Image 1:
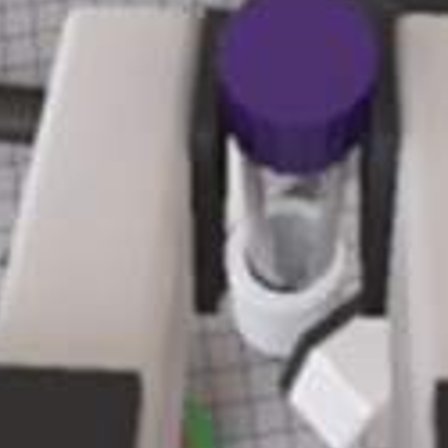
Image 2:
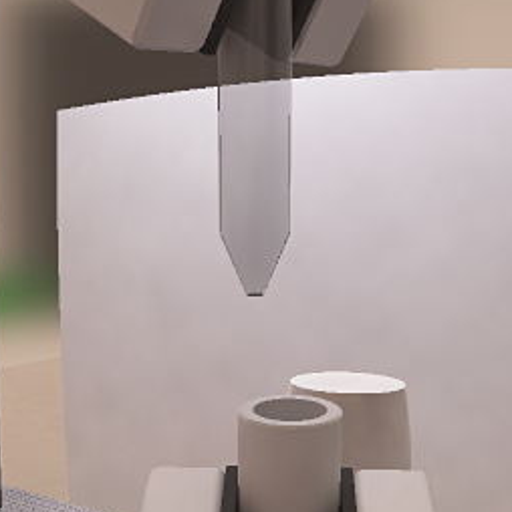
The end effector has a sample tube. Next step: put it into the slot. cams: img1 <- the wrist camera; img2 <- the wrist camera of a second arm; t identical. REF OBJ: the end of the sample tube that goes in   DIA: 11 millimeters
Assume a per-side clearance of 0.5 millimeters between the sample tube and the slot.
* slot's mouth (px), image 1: [286, 252]
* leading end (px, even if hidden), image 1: [291, 266]
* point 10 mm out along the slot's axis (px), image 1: [286, 232]
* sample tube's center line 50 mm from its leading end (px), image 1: [295, 127]
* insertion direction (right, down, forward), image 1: [0.01, 0.38, 0.93]
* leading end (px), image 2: [255, 294]
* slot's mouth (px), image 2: [290, 409]
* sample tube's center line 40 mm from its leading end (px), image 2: [254, 41]
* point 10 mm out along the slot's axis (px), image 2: [290, 348]
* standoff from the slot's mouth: 18 mm
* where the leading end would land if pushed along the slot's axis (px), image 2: [255, 401]
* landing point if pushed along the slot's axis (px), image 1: [290, 301]
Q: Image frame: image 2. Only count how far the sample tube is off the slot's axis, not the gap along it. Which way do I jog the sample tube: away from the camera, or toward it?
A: toward
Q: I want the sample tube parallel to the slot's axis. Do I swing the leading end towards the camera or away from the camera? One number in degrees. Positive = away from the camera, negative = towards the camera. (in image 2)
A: 0
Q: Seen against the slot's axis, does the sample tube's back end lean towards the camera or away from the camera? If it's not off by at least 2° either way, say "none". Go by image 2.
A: none
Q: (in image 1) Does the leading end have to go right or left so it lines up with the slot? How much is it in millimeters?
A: left, 1 mm
